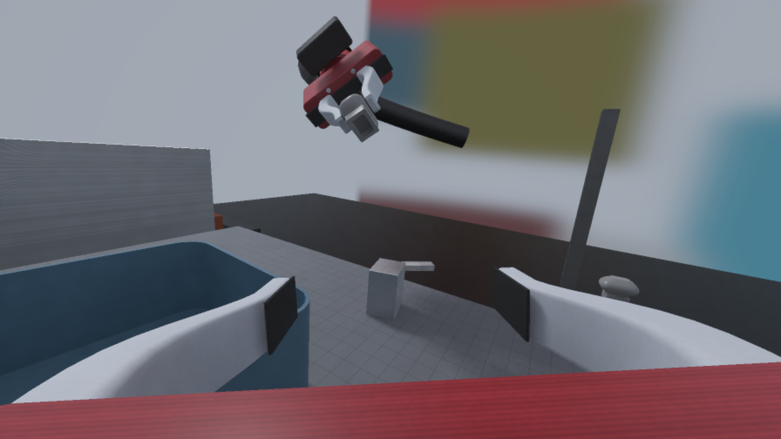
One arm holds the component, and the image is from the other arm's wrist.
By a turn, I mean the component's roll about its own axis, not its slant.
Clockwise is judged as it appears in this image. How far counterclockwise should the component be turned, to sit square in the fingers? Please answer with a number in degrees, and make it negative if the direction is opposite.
+0.7
